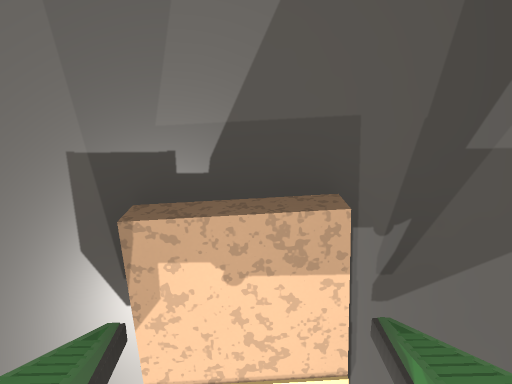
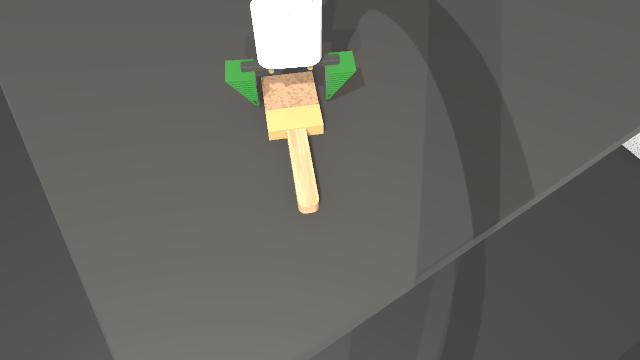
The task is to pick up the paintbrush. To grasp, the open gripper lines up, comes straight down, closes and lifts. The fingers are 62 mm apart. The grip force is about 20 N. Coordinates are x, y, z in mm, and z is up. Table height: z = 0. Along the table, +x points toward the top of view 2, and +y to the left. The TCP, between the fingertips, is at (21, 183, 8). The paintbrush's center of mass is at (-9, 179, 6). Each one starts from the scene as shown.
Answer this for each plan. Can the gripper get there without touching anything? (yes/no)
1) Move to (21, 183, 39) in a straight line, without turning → yes
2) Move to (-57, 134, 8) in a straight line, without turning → no
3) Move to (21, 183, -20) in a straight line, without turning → no
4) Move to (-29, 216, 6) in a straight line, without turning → no
